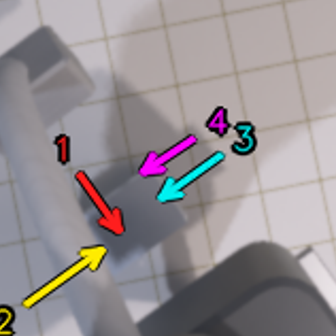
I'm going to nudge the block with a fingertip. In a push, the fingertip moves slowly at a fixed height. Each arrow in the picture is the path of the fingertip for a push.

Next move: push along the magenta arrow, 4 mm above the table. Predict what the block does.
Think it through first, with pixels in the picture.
The push goes from (192, 139) to (143, 171).
In the picture, it goes mostly left.
The center of mass is at (130, 220).
The push's line passes above the center of mass.
Pushing left, above the center of mass, turns it counterclockwise.
Answer: It slides, and turns counterclockwise by about 20° (seen from above).
